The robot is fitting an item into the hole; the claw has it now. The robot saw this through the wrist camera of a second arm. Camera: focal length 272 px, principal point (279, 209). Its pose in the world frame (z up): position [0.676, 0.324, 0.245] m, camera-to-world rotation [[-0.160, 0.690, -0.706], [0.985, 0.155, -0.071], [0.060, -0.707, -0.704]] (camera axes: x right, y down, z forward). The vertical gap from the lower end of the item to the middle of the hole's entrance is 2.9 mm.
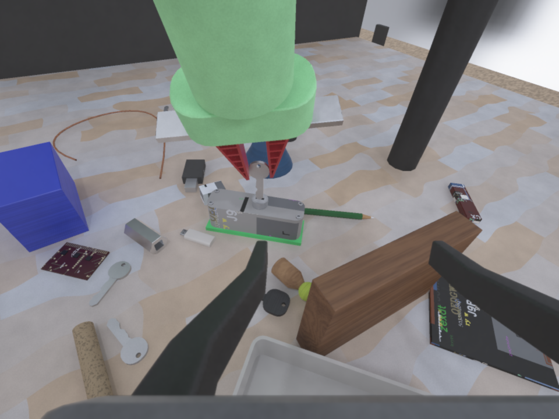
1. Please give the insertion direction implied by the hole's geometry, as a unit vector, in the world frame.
[0.00, 0.00, -1.00]
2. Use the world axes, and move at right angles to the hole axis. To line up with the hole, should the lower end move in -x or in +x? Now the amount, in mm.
3.9 mm -x
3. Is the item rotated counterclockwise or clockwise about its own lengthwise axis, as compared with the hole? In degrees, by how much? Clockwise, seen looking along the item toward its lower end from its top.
Unclear from this view: somewhere between 7 degrees clockwise and 38 degrees counterclockwise. A closer look or another angle would help.
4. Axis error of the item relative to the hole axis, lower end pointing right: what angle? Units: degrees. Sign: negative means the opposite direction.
1
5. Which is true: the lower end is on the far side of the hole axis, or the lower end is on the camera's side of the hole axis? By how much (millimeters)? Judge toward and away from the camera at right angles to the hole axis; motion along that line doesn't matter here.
3.8 mm to the camera's side
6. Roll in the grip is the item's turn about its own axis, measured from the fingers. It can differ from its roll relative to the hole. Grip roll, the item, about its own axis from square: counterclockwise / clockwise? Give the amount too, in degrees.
Can't tell exactly from this view: somewhere between 30 degrees clockwise and 15 degrees counterclockwise. A closer look or another angle would help.
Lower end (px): (259, 198)
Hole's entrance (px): (259, 198)
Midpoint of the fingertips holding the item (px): (259, 171)
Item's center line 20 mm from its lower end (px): (259, 184)
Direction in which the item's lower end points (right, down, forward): [-0.05, 0.68, 0.74]
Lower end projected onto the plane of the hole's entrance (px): (259, 200)
